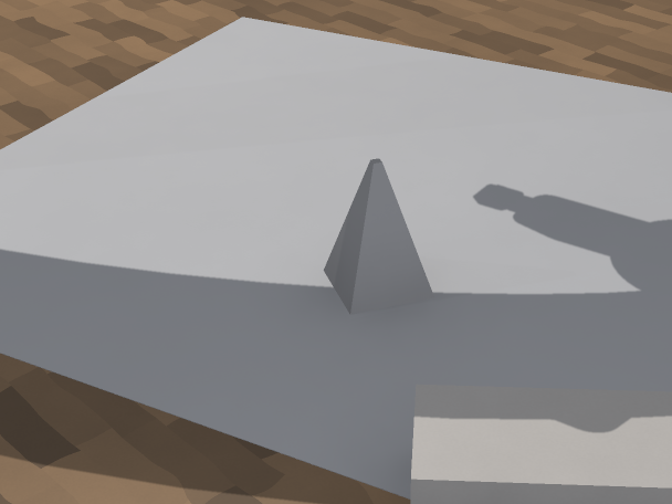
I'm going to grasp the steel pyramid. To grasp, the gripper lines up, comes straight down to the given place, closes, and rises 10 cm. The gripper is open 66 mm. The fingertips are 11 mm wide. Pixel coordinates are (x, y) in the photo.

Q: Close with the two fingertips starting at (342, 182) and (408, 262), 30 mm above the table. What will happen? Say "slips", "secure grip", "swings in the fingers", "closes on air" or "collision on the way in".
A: secure grip
